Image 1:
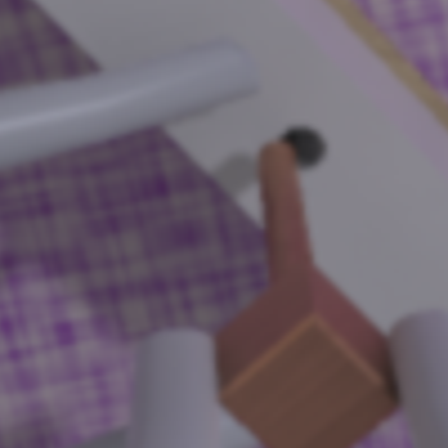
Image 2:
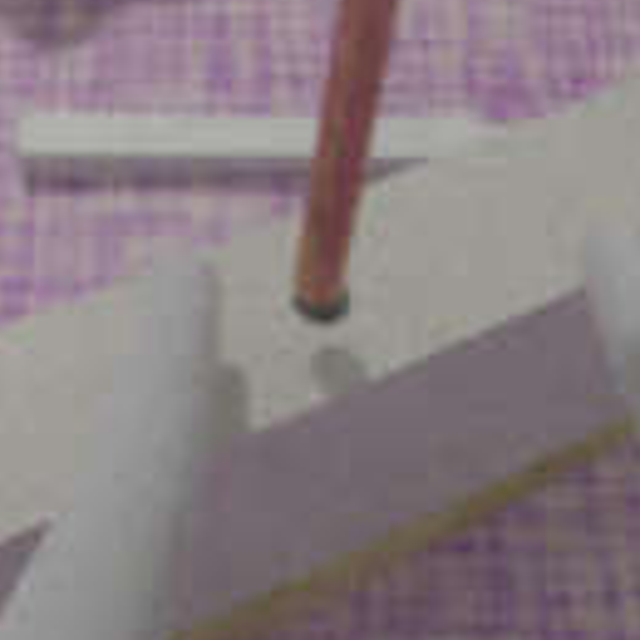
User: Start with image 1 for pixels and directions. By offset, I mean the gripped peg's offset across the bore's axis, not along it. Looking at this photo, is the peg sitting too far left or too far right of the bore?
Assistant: It's sitting too far left.
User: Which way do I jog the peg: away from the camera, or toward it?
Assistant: away
